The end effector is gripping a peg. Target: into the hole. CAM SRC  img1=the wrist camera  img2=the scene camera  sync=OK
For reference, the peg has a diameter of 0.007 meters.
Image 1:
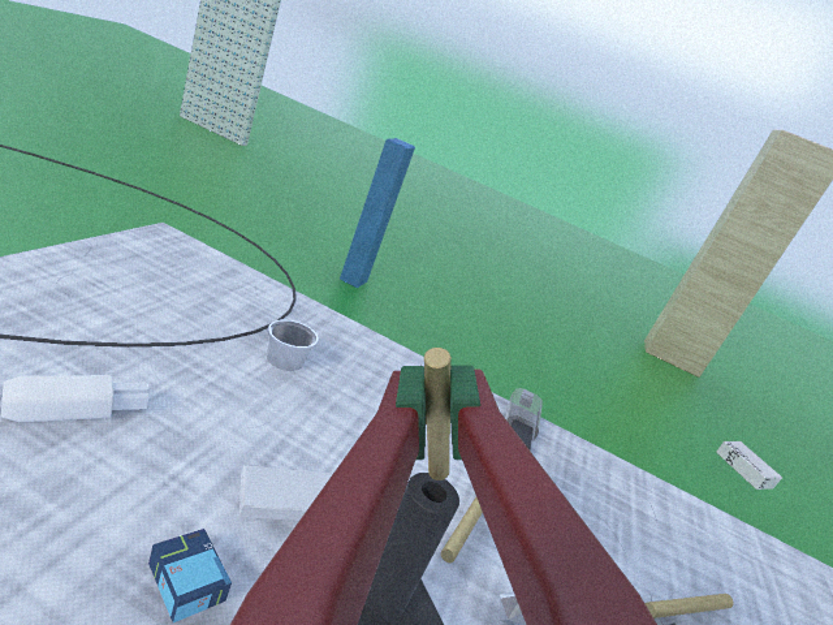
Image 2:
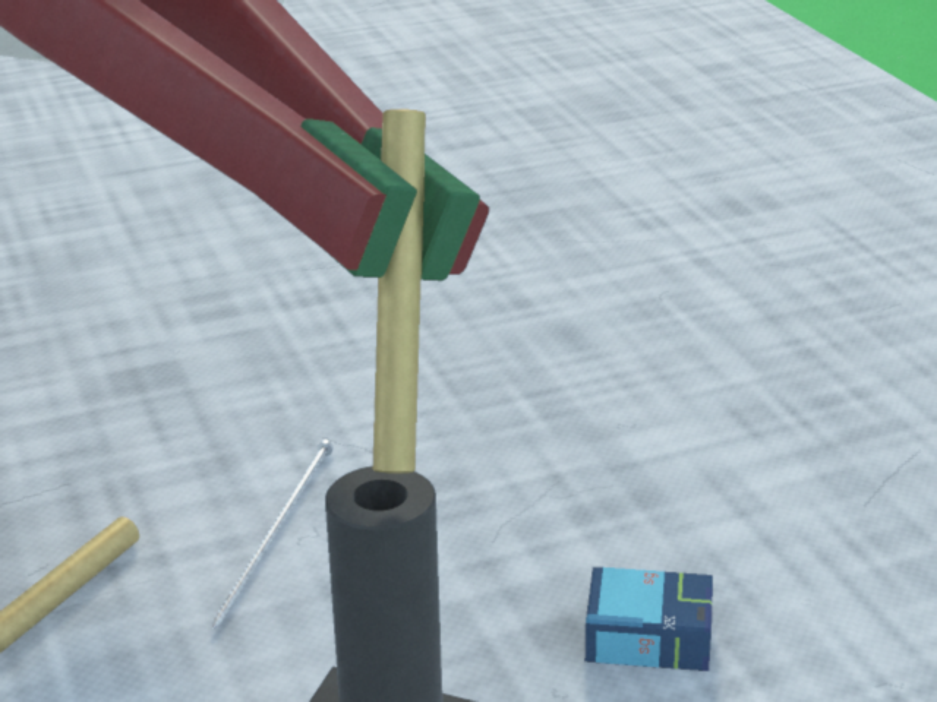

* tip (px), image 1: (439, 471)
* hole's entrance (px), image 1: (434, 491)
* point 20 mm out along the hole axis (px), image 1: (457, 446)
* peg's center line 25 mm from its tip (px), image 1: (438, 428)
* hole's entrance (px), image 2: (380, 495)
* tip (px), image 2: (393, 471)
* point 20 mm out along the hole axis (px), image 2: (374, 391)
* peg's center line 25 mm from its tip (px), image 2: (398, 316)
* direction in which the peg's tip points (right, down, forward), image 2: [-0.03, 1.00, 0.01]
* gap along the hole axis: 6 mm
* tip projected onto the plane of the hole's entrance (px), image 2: (395, 501)
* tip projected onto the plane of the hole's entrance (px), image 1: (432, 484)
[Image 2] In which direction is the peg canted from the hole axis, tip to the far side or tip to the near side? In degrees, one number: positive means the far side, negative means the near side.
-29
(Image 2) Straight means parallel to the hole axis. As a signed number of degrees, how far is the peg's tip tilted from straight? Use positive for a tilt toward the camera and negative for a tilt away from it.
+29°
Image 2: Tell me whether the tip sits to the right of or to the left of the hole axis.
right
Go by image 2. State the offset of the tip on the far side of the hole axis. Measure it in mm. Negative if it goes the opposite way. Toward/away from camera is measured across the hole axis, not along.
-2
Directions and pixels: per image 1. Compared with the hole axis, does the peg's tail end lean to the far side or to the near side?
near side
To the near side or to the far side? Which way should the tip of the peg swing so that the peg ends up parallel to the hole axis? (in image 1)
near side
